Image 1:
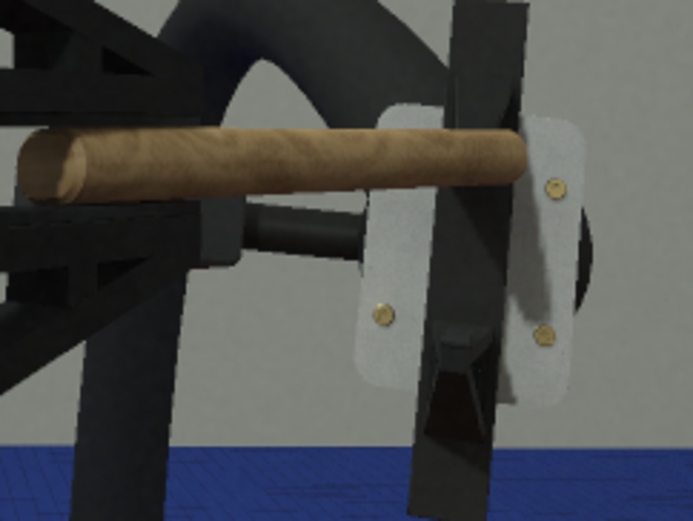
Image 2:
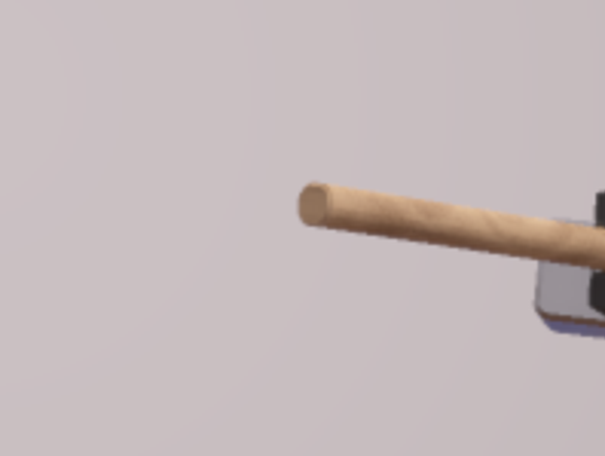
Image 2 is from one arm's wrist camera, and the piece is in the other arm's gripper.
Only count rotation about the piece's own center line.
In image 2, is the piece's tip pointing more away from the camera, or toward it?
toward
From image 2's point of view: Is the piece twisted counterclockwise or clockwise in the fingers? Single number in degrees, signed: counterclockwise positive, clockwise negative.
-4
